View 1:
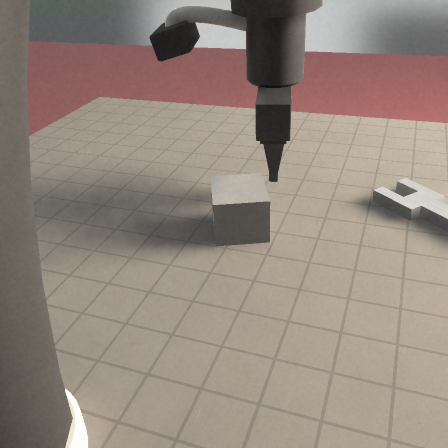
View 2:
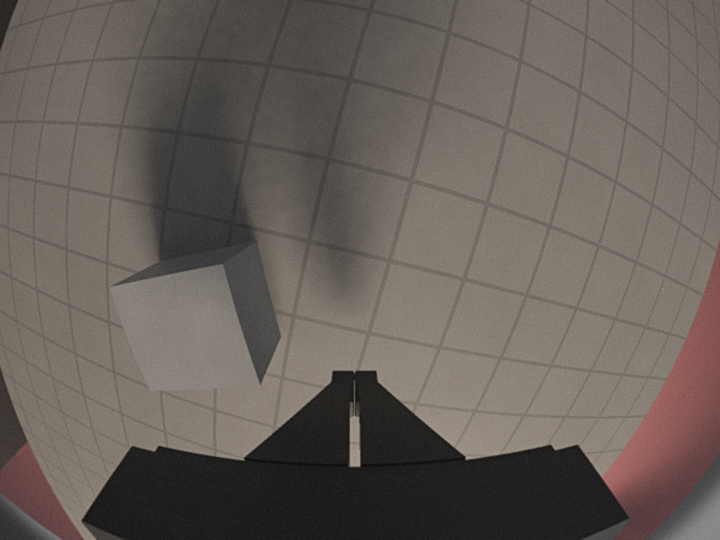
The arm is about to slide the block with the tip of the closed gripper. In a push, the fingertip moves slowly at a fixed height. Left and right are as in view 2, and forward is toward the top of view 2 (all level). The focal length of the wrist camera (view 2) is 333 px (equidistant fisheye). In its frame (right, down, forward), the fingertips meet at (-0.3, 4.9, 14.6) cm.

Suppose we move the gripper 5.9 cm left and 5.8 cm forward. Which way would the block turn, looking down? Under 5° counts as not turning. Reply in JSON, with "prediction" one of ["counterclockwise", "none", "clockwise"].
{"prediction": "counterclockwise"}

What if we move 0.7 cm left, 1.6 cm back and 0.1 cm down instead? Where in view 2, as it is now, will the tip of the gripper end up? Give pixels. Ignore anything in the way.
(339, 404)

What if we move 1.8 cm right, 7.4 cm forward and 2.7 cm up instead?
(411, 222)

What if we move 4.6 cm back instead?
(355, 447)

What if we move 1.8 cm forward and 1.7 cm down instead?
(354, 326)
